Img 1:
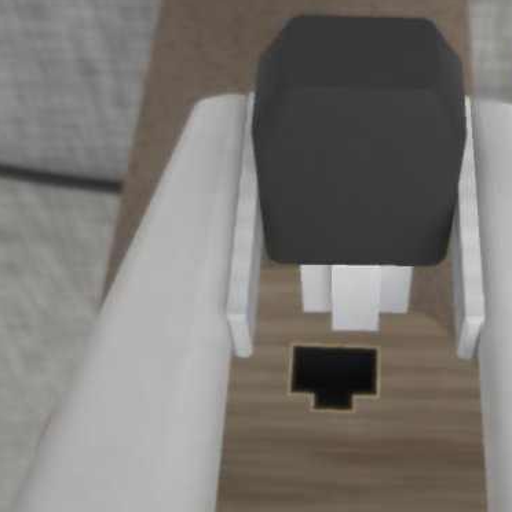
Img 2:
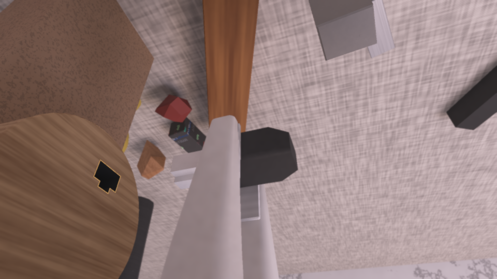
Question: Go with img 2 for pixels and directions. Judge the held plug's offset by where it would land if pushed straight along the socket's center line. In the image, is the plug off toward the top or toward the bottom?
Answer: Bottom
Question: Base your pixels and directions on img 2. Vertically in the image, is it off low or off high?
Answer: Low
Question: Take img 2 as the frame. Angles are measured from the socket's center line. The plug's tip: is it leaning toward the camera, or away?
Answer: away
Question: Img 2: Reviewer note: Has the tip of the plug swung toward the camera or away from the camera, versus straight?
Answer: The tip has swung 2° away from the camera.
